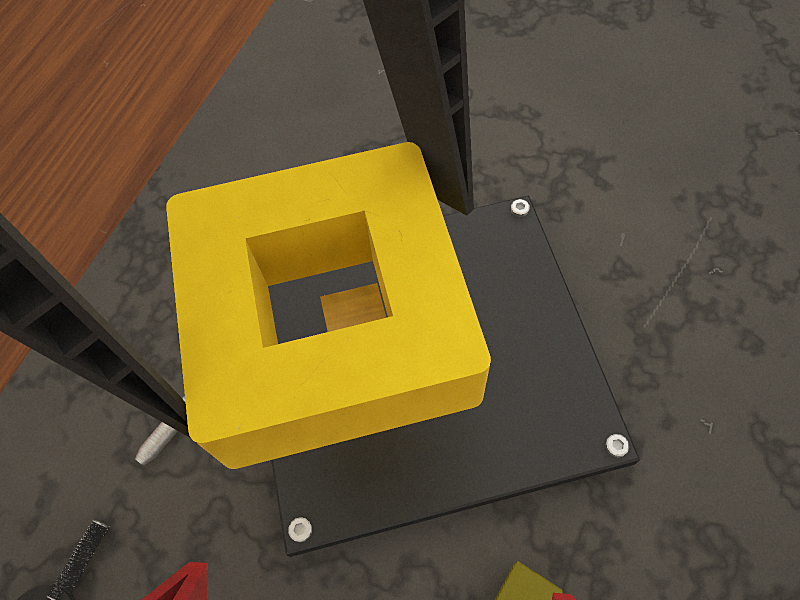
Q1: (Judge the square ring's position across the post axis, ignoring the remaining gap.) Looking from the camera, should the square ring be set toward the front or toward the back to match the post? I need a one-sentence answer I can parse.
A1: It should be set toward the back.
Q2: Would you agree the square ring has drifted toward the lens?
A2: Yes
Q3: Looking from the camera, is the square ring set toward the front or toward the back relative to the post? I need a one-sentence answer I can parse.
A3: It is set toward the front.
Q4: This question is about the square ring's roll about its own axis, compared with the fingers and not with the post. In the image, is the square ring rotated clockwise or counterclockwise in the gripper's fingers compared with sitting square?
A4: clockwise
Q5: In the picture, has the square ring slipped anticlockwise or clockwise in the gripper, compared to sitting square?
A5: clockwise
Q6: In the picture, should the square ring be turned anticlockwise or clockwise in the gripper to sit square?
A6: anticlockwise
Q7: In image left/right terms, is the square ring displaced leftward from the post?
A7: Yes
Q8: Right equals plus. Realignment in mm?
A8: 5.7 mm
